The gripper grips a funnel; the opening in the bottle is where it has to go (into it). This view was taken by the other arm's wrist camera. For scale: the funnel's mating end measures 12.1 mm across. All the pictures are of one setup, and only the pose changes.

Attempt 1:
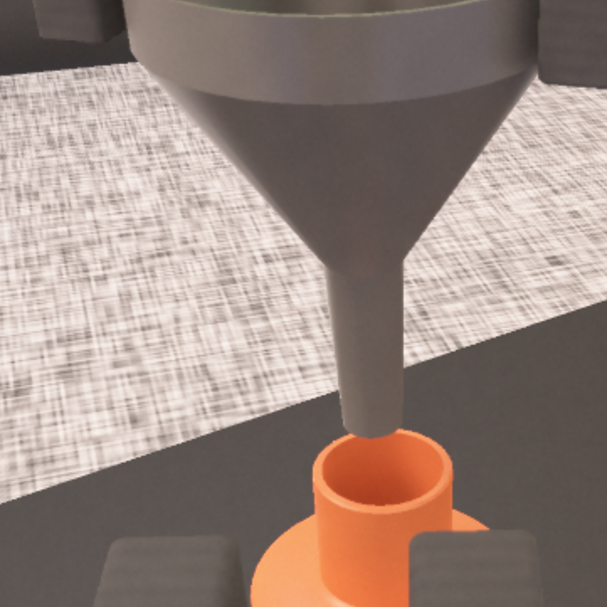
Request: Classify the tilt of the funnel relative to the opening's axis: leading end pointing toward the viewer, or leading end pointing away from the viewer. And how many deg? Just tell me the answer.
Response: 0.4° toward
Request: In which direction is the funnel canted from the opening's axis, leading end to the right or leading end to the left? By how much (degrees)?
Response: 1.1° right
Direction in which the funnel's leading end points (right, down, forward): [0.01, 0.82, 0.57]

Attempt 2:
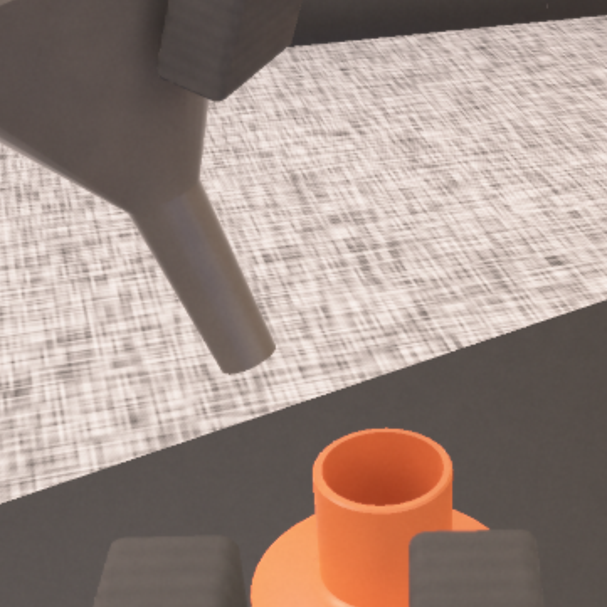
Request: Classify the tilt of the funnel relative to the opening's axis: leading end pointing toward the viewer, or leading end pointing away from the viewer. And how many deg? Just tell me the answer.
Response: 8.9° toward
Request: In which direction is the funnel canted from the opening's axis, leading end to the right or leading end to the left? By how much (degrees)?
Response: 20.8° right
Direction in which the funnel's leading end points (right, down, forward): [0.36, 0.81, 0.45]
